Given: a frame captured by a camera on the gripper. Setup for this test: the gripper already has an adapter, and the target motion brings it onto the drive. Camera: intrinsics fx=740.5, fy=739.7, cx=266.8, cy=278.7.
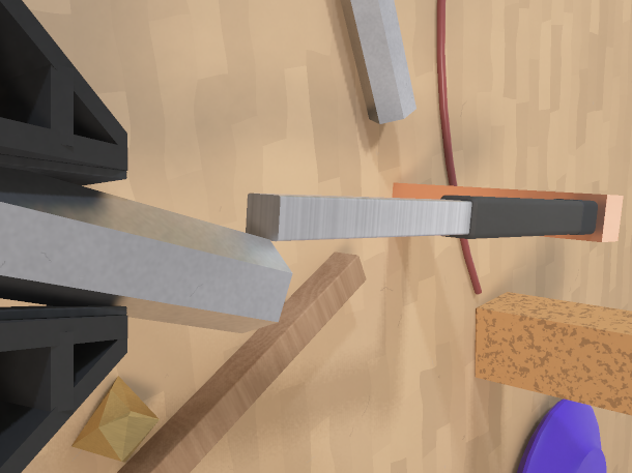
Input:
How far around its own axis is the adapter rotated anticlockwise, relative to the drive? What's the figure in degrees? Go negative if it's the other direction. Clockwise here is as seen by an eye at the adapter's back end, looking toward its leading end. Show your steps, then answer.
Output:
Across its leading end, its midline runs from [244, 330] to [270, 243]
Matched to the drive, that would run from [248, 332] to [266, 242]
So it's rolled about 6° clockwise
Answer: -6
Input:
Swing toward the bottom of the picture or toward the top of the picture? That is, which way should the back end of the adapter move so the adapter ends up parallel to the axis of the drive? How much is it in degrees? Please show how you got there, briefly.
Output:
Leading end at [257, 287]
30 mm back along its center line: [69, 246]
If it were straight, that would be at [67, 306]
The difference has a component of 58.9 px toward the top of the picture
At about 9.1 px/mm, that's 58.9 / 9.1 = 6.5 mm
Its back end leans asin(6.5 / 30) = 13° that way, so its leading end points toward the bottom of the picture
Answer: Down, 13 degrees
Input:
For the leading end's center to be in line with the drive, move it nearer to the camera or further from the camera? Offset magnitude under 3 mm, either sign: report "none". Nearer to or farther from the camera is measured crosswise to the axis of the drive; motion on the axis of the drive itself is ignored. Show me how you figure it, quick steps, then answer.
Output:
Leading end at [257, 287], drive at [262, 216]
Gap along the axis ≈ 1.4 mm
Pushed straight on, it lands at [264, 286]
Its miss has a component of 1.4 px further from the camera
Scale that way ≈ 5.17 px/mm
Offset = 1.4 / 5.17 = 0.3 mm
Answer: none
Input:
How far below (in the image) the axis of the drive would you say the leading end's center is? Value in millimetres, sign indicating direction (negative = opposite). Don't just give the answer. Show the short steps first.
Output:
Leading end at [257, 287], drive at [262, 216]
Gap along the axis ≈ 1.4 mm
Pushed straight on, it lands at [264, 286]
Its miss has a component of 69.6 px toward the bottom of the picture
Scale that way ≈ 7.14 px/mm
Offset = 69.6 / 7.14 = 9.7 mm
Answer: 9.7
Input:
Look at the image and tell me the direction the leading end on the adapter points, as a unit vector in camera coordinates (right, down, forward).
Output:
[0.68, 0.16, 0.72]
